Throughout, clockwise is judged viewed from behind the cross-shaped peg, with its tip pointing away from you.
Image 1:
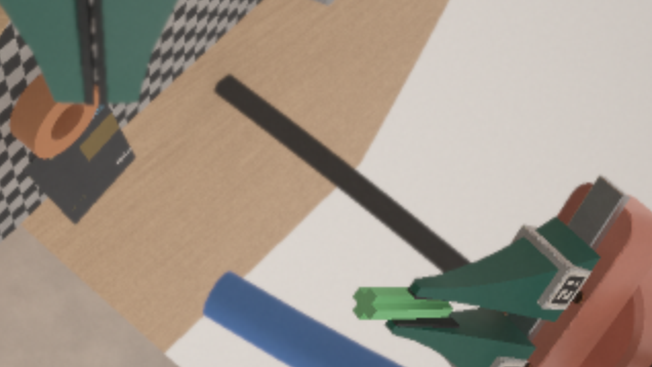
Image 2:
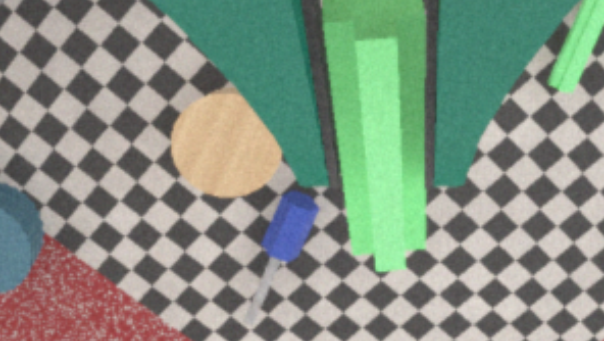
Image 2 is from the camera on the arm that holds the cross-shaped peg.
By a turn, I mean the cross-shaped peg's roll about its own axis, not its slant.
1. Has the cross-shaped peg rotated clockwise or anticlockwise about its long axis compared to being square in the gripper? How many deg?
6° anticlockwise

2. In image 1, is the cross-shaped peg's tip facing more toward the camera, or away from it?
Toward

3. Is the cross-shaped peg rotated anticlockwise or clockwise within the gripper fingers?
Anticlockwise
